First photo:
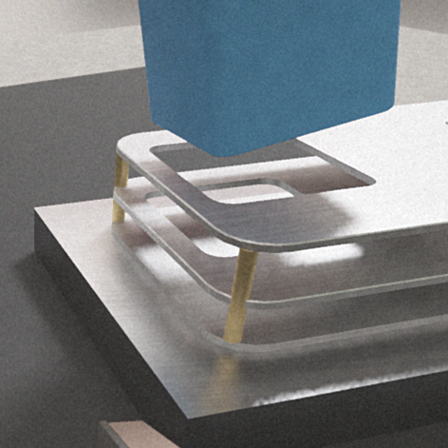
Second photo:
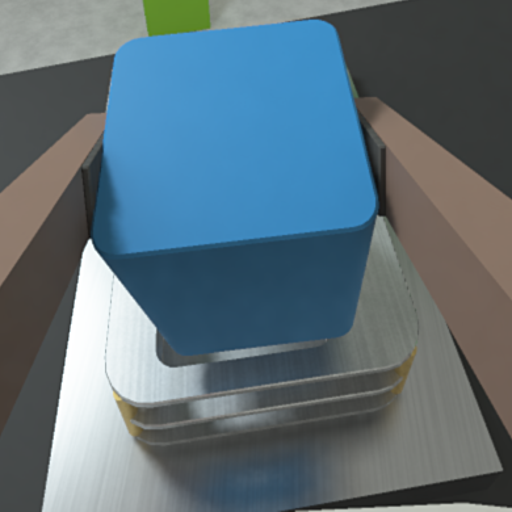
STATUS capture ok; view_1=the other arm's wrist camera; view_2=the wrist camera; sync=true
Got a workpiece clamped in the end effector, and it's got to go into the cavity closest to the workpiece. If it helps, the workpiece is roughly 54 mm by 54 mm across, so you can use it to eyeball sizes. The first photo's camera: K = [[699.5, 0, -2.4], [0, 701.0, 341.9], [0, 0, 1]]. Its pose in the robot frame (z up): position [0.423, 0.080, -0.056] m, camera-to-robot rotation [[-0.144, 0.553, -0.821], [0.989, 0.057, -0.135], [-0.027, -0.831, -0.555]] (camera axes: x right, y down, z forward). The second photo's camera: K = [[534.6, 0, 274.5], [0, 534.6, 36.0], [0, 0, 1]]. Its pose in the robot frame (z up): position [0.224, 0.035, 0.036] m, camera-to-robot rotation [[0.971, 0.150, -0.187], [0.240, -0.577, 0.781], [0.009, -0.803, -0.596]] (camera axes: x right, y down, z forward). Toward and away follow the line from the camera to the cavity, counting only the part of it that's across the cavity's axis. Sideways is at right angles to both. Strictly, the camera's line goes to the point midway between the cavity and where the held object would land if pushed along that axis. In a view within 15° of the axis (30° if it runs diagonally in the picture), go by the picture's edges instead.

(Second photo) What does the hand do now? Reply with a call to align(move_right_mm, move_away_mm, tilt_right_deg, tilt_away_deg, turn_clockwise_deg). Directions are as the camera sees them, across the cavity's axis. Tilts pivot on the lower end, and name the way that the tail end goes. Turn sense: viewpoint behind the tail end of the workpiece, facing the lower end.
align(-5.8, 4.2, 4, 11, -3)
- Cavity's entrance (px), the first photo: [255, 164]
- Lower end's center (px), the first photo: [261, 114]
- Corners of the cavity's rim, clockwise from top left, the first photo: [142, 146], [283, 131], [386, 184], [219, 205]
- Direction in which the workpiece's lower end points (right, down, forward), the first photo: [0.22, 0.83, 0.51]
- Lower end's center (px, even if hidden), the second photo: [256, 251]
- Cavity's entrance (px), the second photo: [239, 271]
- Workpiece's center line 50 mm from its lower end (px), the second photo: [241, 175]
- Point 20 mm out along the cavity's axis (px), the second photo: [237, 237]
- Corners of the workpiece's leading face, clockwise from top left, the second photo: [175, 184], [325, 167], [355, 333], [170, 356]
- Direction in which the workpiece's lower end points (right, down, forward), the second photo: [0.05, 0.67, 0.74]
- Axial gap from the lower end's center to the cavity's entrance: 17.9 mm
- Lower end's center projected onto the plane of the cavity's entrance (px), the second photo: [257, 281]
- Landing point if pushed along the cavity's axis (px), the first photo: [251, 171]

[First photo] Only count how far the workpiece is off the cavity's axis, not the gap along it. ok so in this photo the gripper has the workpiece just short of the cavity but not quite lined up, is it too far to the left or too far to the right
too far to the left

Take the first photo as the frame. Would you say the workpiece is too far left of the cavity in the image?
Yes
